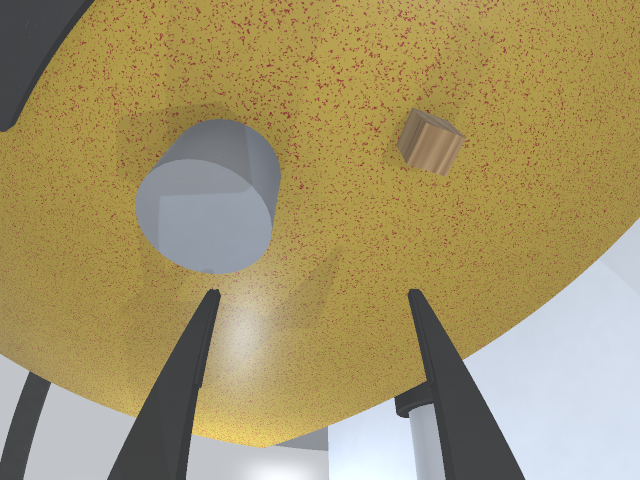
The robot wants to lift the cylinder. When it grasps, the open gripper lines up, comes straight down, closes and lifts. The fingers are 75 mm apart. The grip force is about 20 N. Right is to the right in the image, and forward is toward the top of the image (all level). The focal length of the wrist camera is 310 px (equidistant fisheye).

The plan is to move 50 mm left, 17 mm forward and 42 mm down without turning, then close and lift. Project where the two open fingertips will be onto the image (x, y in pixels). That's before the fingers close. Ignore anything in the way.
(140, 202) and (286, 198)

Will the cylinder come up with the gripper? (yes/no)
yes

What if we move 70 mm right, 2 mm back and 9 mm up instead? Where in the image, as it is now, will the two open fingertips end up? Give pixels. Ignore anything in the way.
(399, 312) and (547, 299)

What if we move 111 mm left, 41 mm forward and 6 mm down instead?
(6, 214) and (112, 205)
